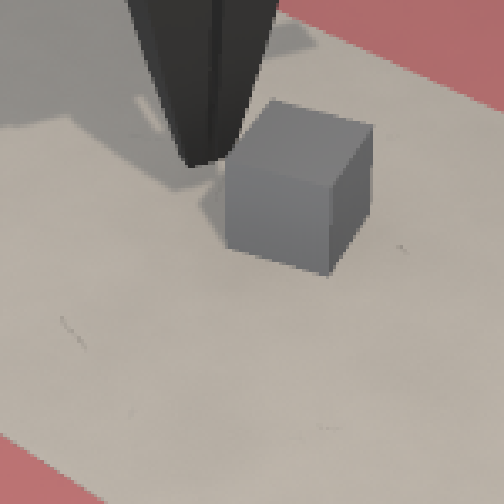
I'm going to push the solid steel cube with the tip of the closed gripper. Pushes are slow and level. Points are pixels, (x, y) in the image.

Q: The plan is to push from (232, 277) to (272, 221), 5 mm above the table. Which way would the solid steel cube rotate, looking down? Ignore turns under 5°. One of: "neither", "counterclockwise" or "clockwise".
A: clockwise
